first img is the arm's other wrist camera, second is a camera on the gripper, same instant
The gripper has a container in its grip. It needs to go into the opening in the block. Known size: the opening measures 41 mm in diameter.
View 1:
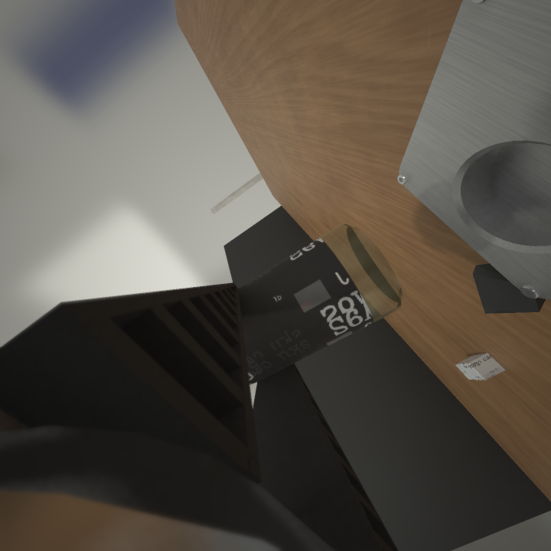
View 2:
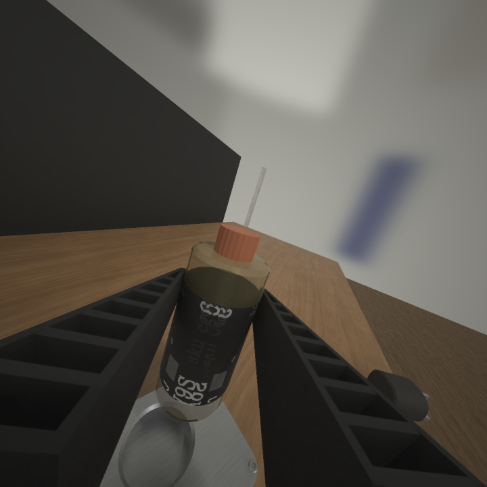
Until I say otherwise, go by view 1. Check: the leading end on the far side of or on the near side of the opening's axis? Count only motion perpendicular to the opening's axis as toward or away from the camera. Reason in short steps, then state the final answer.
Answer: View 1: leading end at (371, 263), opening at (509, 202)
View 2: leading end at (191, 383), opening at (160, 441)
Let g be the gap along the axis, d the offset away from view 1's camera, and s the offset downward in view 1
s ≈ -7.4 mm
In view 1 it looks 37.2 mm out along the axis: 0.75 g + 0.66 d + 0.03 s = 37.2
In view 2 it looks 8.4 mm across the axis (right is positive): -0.51 d - 0.86 s = 8.4
Solving: g = 53.4 mm, d = -4.0 mm
Answer: near side
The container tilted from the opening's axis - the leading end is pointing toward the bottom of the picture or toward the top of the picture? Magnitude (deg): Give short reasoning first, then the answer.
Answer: Leading end at (371, 263)
50 mm back along its center line: (265, 323)
If it were straight, that would be at (266, 328)
The difference has a component of 4.9 px toward the top of the picture
At about 2.36 px/mm, that's 4.9 / 2.36 = 2.1 mm
Its rear end leans asin(2.1 / 50) = 2° that way, so its leading end points toward the bottom of the picture
Answer: down, 2 deg
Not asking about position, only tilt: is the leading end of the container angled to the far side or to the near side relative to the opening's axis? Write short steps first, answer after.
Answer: If it were straight, the container would be seen about 73° from end-on
It's seen about 76° from end-on
Its rear end leans 76 - 73 = 3° to the far side, so its leading end points to the near side
Answer: near side
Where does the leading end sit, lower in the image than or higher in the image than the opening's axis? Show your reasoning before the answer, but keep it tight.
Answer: Leading end at (371, 263), opening at (509, 202)
Gap along the axis ≈ 53.6 mm
Pushed straight in, it lands at (503, 182)
Its miss has a component of 21.7 px toward the top of the picture
Scale that way ≈ 2.91 px/mm
Offset = 21.7 / 2.91 = 7.5 mm
Answer: higher
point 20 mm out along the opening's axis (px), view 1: (459, 233)
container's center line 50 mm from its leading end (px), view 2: (215, 308)
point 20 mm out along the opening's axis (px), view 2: (165, 420)
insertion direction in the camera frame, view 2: [-0.30, 0.92, 0.27]
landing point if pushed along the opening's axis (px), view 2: (173, 441)
